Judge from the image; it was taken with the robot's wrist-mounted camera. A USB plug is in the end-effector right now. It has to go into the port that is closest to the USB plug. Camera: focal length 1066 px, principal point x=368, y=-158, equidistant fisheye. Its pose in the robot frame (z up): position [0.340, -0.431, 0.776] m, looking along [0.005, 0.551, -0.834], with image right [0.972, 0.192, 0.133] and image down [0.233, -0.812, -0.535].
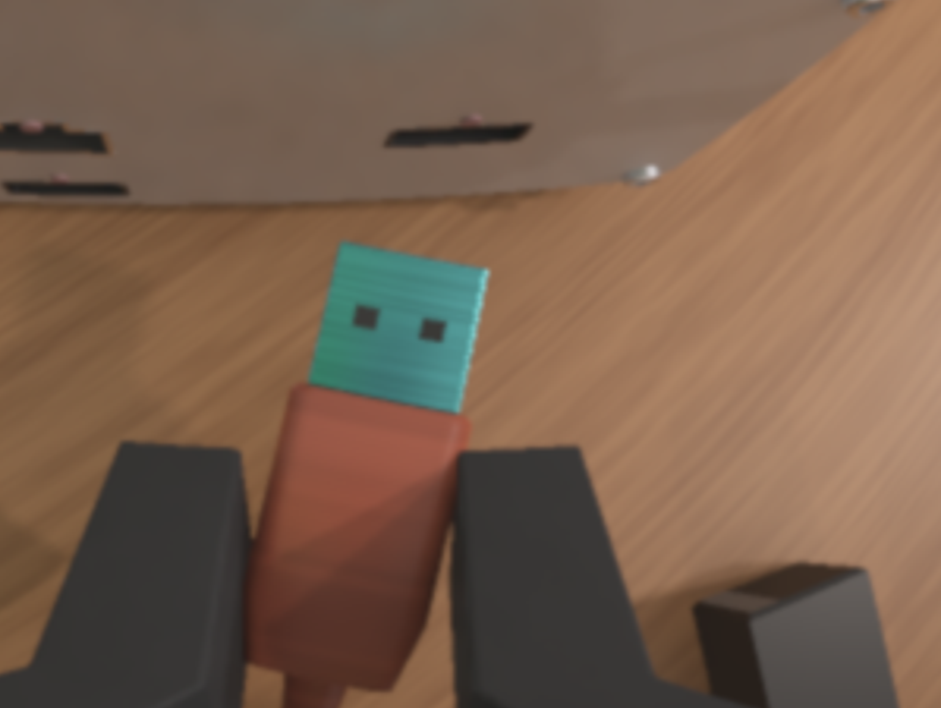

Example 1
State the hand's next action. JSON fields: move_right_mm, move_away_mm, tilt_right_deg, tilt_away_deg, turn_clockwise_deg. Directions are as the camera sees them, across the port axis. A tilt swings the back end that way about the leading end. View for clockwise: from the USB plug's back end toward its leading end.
{"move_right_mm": 5.0, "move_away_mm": 12.1, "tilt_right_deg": 17, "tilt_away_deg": -2, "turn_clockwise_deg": 9}
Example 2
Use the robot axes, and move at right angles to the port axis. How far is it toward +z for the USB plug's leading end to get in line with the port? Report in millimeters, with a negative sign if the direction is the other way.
-10.7
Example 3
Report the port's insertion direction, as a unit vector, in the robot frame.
[-0.27, 0.96, 0.00]
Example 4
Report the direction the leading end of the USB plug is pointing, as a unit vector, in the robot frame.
[0.01, 0.99, 0.10]
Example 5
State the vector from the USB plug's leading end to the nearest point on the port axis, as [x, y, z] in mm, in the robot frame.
[7.2, 2.0, -10.7]
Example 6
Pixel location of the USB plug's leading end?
x=413, y=257
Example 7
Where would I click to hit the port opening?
x=458, y=136
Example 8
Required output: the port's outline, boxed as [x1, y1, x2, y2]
[388, 124, 528, 146]
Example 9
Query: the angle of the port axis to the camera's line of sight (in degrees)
74
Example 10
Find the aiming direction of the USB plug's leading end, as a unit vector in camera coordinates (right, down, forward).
[0.21, -0.86, 0.46]
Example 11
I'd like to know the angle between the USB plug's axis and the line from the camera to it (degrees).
84
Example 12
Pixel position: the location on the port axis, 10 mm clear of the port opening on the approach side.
x=469, y=237
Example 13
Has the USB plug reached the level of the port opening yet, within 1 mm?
no
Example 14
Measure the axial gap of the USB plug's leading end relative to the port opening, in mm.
13.4
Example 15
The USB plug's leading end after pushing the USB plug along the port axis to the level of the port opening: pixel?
x=399, y=103
